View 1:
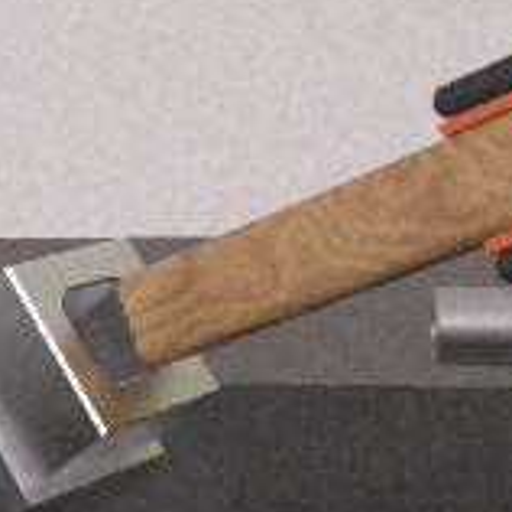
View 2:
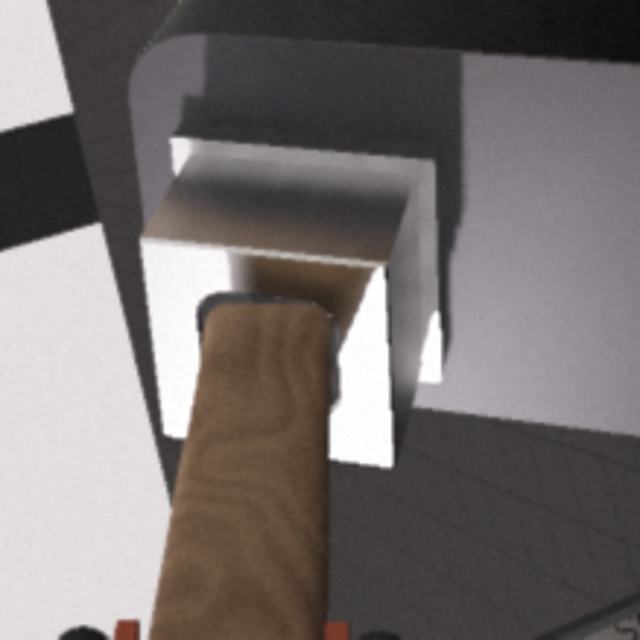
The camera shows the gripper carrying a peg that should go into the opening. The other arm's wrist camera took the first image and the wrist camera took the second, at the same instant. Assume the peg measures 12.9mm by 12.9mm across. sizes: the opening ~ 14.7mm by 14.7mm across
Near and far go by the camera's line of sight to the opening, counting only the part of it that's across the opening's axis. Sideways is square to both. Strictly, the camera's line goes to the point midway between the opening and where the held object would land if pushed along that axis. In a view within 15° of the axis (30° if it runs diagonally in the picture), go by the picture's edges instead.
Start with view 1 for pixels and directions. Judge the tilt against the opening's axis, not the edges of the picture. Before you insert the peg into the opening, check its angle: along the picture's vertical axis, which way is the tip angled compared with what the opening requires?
Up

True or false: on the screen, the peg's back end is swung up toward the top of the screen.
False

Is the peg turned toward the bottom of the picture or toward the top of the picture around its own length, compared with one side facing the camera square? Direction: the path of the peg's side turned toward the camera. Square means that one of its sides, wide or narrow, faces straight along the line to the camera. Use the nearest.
up

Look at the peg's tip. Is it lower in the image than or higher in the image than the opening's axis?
lower

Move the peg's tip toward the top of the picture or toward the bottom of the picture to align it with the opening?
up

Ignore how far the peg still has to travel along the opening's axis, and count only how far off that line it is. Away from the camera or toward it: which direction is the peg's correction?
Toward the camera.

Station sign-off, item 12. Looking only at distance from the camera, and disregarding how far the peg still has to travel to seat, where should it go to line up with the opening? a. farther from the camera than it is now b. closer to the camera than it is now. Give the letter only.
b

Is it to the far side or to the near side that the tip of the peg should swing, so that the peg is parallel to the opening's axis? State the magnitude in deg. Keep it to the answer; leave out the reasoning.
6 degrees to the far side

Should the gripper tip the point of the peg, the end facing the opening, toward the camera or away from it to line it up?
Away from it

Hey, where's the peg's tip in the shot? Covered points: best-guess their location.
[149, 320]

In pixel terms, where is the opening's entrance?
[116, 329]

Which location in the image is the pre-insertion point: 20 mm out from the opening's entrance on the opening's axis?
[211, 251]

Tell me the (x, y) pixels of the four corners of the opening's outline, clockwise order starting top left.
[55, 294], [122, 275], [176, 363], [110, 386]

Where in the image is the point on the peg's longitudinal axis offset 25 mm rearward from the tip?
[309, 256]

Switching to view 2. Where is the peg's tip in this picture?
[269, 356]

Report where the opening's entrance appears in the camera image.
[268, 355]

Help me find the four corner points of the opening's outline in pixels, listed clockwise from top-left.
[196, 291], [332, 307], [339, 419], [208, 401]

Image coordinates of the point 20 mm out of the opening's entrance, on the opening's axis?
[210, 497]

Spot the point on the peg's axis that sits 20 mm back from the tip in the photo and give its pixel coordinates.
[258, 476]

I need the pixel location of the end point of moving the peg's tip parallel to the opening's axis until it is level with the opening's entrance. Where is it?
[278, 335]

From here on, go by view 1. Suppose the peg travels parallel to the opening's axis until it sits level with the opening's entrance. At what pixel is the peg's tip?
[134, 333]

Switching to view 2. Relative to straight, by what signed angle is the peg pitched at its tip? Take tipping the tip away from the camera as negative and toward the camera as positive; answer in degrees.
-14°
